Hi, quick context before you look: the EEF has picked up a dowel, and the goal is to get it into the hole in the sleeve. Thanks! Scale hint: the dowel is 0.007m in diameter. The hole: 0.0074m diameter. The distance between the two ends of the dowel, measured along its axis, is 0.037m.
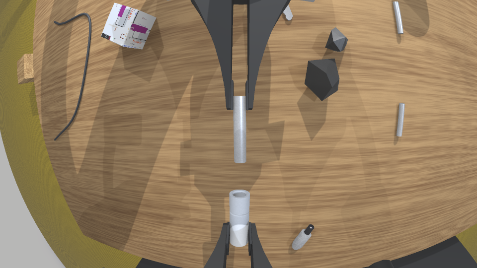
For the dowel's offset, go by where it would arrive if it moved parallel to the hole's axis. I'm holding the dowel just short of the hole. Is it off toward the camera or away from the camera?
It's off away from the camera.
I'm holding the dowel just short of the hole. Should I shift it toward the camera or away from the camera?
I should shift it toward the camera.
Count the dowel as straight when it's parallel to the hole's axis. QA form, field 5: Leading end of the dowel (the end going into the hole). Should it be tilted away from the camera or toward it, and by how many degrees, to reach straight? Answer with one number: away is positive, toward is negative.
-4°
